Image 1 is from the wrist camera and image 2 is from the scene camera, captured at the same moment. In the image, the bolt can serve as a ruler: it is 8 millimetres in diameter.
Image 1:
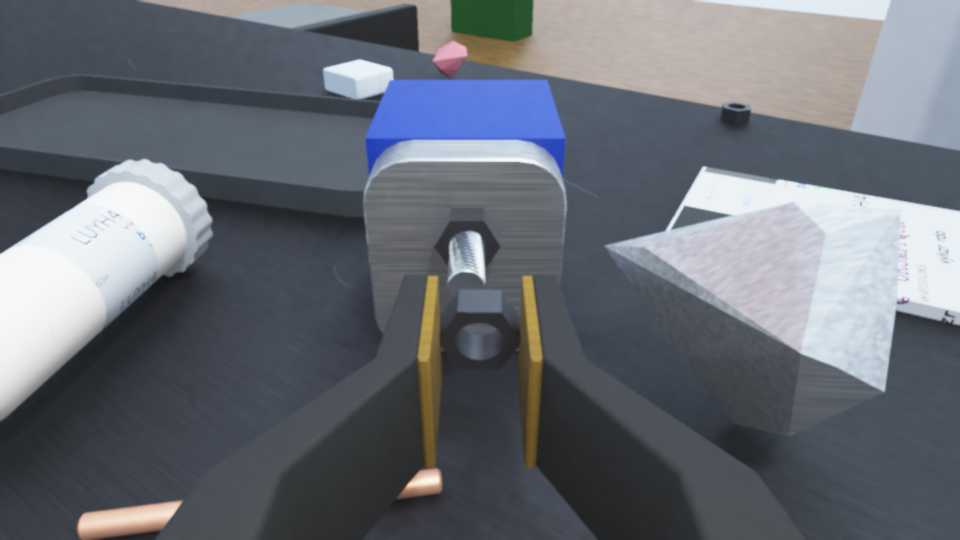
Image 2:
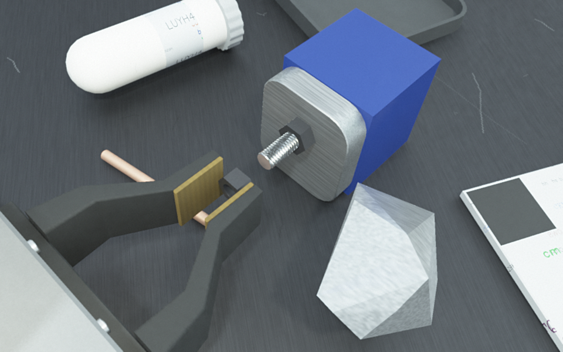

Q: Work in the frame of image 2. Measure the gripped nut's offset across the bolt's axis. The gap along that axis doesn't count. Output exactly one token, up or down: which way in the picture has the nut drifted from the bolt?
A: down
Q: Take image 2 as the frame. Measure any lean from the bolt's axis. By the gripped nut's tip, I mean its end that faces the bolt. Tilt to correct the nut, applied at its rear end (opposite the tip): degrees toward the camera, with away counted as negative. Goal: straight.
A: 2°
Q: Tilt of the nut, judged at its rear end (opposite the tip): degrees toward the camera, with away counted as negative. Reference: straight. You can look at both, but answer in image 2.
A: -2°
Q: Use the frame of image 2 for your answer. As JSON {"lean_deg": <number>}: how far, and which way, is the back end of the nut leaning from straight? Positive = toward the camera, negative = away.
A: {"lean_deg": -2}
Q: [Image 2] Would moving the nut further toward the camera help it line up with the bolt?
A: No
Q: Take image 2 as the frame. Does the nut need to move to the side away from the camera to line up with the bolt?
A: Yes
